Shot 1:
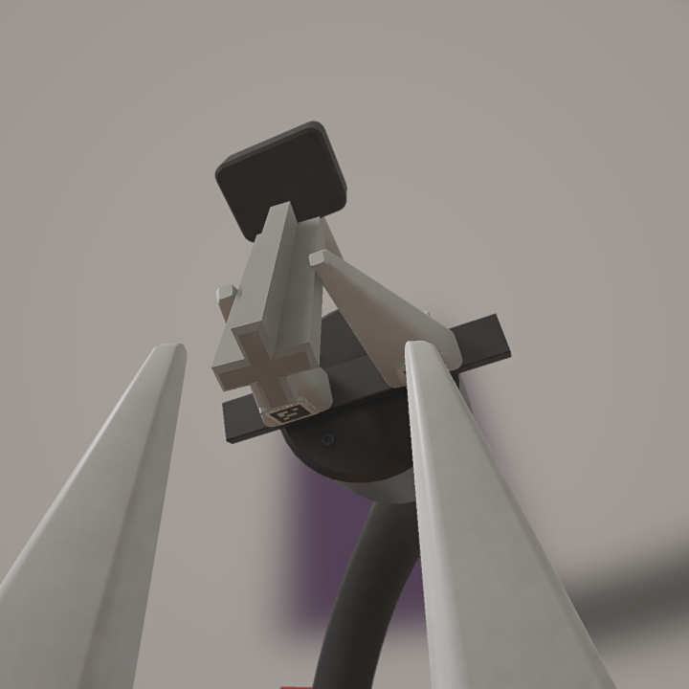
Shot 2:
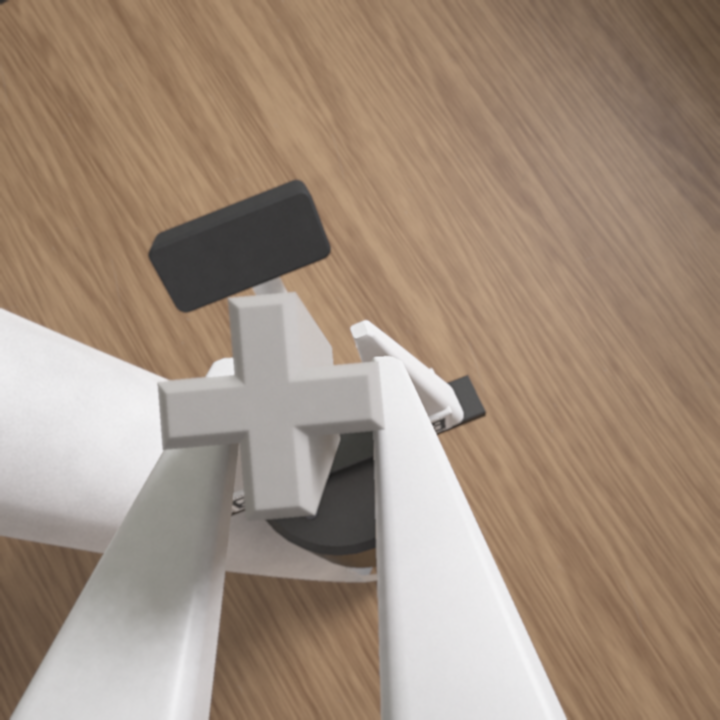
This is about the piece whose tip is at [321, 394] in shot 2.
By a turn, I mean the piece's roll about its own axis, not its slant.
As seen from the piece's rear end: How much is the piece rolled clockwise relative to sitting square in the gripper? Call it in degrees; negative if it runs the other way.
-5
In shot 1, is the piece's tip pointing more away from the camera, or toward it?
Toward
